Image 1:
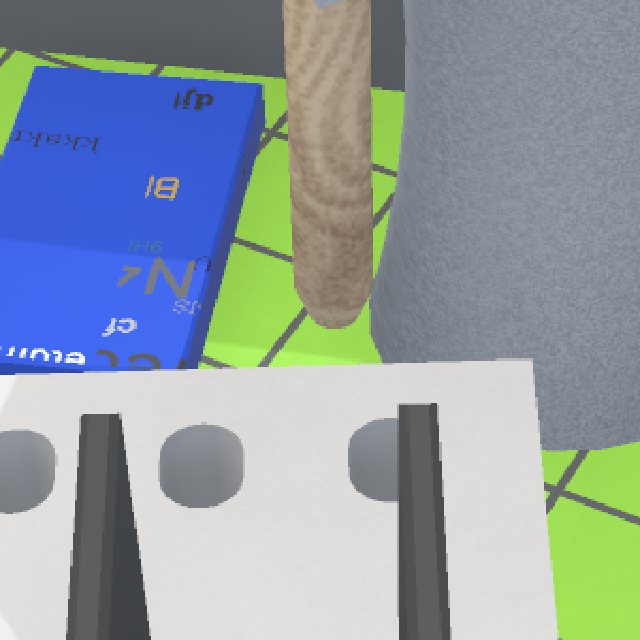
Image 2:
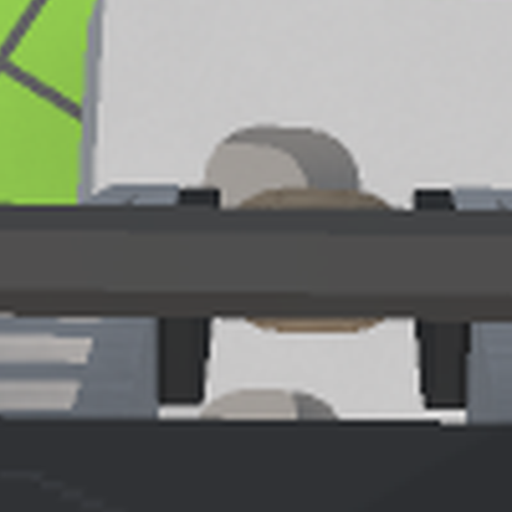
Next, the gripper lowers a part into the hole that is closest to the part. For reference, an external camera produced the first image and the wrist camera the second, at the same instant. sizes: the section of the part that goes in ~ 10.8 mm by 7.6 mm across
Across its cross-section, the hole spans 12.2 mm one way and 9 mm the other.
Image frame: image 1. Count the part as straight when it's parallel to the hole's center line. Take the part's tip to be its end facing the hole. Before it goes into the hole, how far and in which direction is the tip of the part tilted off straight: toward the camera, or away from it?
7° toward the camera
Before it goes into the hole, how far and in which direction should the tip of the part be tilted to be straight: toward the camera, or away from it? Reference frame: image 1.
7° away from the camera
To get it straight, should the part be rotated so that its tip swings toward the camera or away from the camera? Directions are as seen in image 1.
Away from the camera
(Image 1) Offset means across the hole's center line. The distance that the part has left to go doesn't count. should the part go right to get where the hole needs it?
yes
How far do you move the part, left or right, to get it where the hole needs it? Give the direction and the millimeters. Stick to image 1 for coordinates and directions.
5.4 mm right
